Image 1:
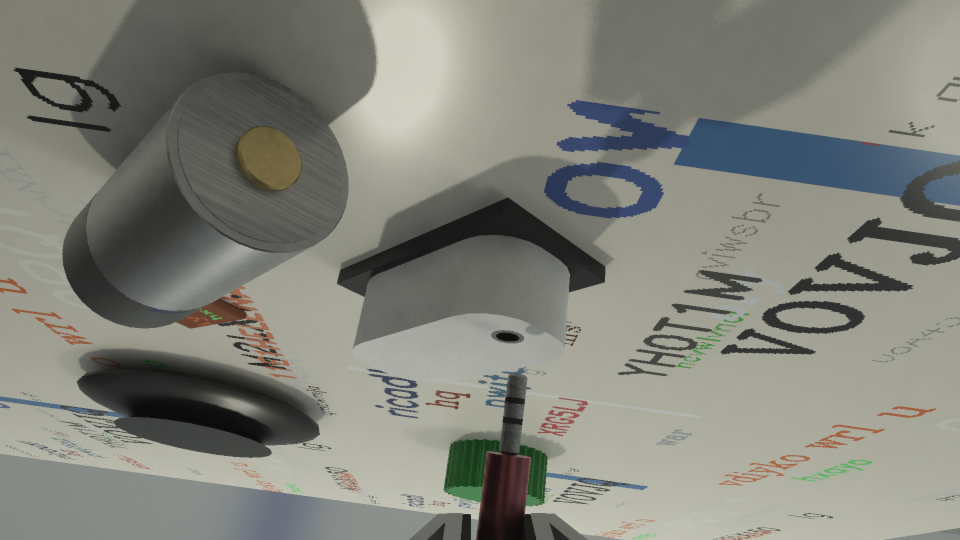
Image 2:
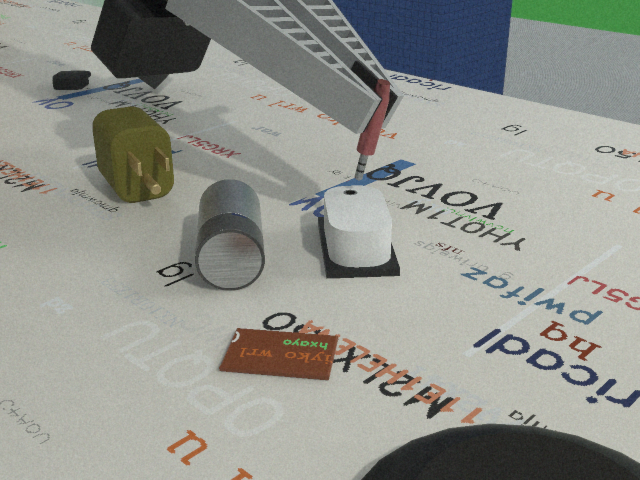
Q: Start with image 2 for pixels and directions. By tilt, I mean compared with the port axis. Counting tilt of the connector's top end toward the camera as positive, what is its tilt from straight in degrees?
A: 10°
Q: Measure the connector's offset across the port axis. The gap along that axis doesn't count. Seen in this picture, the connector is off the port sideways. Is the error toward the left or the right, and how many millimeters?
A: Toward the right, 3 mm
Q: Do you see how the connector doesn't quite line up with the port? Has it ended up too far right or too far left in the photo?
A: It's ended up too far right.
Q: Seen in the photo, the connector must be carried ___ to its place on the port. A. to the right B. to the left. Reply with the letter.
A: B
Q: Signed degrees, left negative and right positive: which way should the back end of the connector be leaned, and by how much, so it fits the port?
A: -12°
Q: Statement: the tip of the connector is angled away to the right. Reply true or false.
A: false
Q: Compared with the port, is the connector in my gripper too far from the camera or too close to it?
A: It's too far from the camera.
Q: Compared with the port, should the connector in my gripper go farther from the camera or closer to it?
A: It should go closer to the camera.
